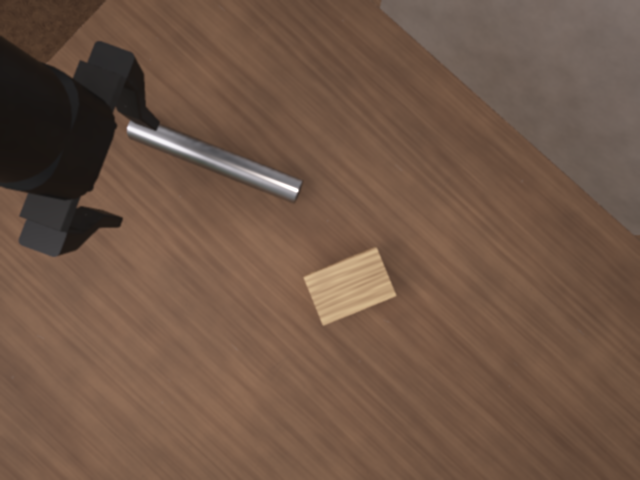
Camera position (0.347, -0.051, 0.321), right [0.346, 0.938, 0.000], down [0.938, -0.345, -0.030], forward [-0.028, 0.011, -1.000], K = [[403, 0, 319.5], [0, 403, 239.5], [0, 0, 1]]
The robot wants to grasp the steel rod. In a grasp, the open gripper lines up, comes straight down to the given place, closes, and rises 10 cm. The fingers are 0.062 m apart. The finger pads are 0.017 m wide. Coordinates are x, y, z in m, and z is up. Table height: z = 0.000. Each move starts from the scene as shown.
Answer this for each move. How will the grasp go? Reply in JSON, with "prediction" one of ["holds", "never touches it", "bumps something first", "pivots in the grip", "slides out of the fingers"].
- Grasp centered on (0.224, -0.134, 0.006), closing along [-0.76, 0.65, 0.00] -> {"prediction": "holds"}
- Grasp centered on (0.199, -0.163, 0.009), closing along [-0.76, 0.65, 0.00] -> {"prediction": "never touches it"}
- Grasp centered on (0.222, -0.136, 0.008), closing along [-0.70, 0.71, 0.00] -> {"prediction": "holds"}
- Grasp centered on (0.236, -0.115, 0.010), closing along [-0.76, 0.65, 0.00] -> {"prediction": "holds"}
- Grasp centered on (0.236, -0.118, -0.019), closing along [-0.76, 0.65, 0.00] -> {"prediction": "bumps something first"}
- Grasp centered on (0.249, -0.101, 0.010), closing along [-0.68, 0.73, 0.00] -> {"prediction": "holds"}
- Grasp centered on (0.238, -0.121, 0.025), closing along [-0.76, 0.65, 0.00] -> {"prediction": "never touches it"}
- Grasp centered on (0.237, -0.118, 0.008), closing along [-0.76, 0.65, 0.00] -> {"prediction": "holds"}
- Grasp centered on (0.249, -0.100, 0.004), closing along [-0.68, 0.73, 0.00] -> {"prediction": "holds"}
